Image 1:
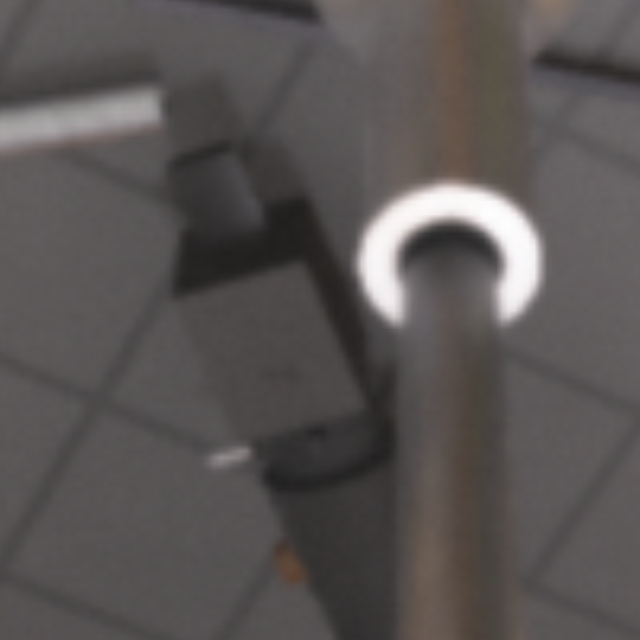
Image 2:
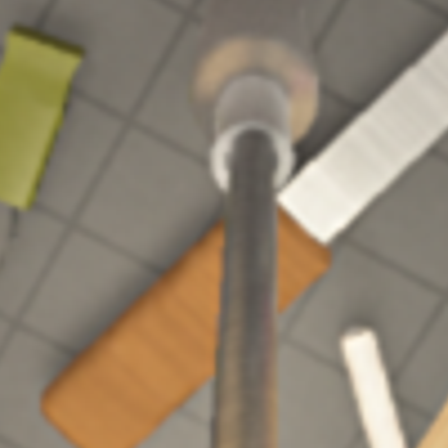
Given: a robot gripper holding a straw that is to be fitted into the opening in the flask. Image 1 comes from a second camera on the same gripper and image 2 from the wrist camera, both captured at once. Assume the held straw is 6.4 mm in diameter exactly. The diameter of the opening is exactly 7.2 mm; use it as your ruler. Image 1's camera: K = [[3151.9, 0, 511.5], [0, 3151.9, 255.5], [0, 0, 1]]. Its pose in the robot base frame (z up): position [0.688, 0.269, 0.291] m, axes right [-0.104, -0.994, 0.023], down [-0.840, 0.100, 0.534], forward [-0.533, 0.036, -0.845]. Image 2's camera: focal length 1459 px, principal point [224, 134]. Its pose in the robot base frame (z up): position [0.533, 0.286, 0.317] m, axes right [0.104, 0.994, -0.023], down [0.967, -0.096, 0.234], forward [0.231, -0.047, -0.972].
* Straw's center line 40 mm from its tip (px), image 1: [459, 606]
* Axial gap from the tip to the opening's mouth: 0.6 mm
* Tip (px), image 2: [252, 149]
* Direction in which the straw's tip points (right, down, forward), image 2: [0.03, -0.39, 0.92]
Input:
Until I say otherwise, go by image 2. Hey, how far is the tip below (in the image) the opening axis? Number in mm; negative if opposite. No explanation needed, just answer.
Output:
-1.8
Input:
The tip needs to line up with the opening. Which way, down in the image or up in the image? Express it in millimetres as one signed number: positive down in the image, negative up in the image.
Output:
1.8
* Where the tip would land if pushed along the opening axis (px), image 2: [252, 148]
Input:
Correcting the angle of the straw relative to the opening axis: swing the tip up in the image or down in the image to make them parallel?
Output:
Down
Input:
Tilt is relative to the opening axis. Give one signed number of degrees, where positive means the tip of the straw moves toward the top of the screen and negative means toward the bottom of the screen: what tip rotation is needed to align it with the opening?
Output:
-9
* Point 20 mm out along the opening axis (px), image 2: [251, 202]
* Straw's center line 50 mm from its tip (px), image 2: [247, 343]
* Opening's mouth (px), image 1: [450, 264]
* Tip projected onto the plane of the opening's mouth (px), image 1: [449, 288]
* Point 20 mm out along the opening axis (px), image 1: [452, 452]
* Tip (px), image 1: [449, 293]
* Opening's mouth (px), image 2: [252, 161]
